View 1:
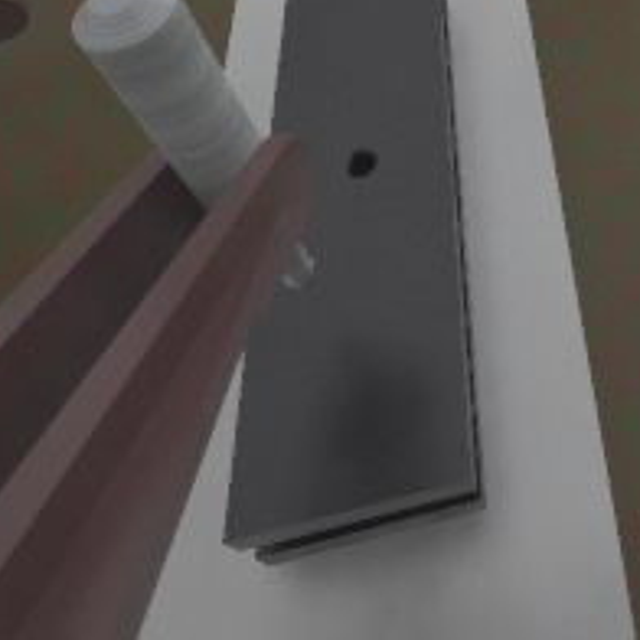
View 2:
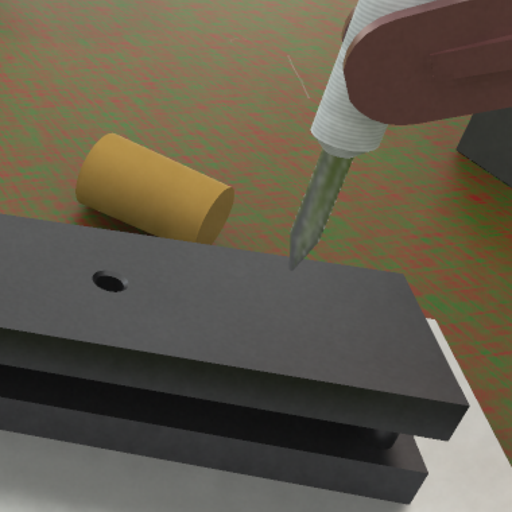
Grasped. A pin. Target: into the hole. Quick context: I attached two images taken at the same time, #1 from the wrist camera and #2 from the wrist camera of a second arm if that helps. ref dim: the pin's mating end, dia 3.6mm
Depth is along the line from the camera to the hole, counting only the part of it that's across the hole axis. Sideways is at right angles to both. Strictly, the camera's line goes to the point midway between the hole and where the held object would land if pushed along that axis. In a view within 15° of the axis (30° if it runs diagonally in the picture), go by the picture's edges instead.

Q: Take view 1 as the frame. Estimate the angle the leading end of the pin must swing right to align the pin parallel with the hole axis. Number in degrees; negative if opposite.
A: 0.0
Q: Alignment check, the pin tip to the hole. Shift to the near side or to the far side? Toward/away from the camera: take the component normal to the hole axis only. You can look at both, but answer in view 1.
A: Far side
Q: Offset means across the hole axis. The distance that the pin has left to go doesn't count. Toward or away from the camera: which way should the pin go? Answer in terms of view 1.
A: Away from the camera
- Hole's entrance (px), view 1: [361, 162]
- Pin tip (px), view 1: [310, 288]
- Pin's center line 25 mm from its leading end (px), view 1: [252, 202]
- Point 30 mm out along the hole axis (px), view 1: [314, 53]
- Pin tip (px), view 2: [291, 269]
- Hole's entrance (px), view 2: [110, 281]
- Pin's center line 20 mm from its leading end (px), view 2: [345, 135]
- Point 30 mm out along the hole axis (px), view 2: [159, 92]
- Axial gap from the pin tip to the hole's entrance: 9.3 mm
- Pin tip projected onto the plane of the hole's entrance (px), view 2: [269, 323]
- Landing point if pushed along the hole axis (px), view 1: [327, 314]
